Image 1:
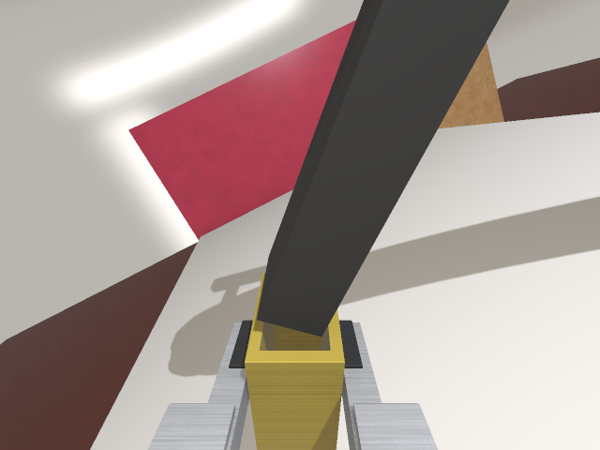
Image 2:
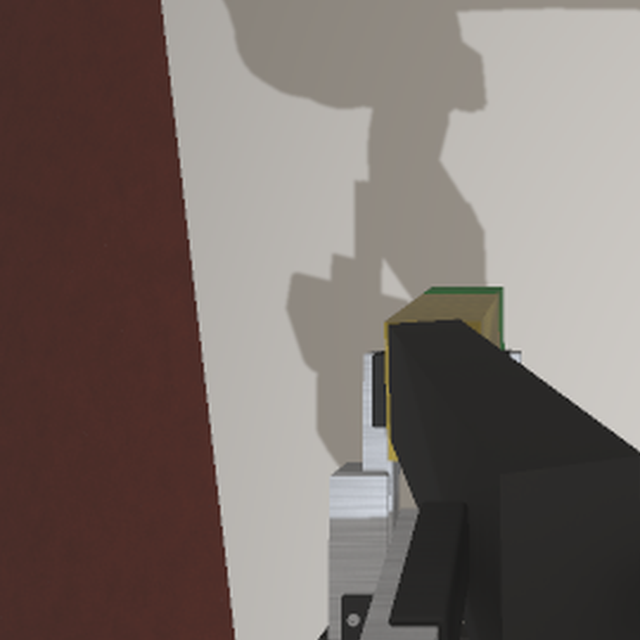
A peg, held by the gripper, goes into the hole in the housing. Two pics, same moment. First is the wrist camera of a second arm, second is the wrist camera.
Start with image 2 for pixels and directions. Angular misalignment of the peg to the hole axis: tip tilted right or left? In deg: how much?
20.1° left
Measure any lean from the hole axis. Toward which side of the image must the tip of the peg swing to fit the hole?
Right
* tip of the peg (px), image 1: (291, 291)
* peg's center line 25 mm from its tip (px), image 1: (313, 242)
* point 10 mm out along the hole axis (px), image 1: (295, 289)
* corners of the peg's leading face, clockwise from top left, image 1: (268, 256), (317, 270), (321, 337), (256, 319)
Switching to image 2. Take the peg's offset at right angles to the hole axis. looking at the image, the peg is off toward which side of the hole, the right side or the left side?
the left side
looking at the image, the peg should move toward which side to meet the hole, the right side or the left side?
the right side
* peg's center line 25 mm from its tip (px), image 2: (439, 398)
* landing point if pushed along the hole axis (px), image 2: (428, 376)
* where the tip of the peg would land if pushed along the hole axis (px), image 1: (292, 299)
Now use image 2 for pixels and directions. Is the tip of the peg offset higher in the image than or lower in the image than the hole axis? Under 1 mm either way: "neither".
higher
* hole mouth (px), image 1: (296, 309)
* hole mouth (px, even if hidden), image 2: (433, 391)
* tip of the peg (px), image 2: (425, 379)
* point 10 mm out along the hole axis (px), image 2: (428, 399)
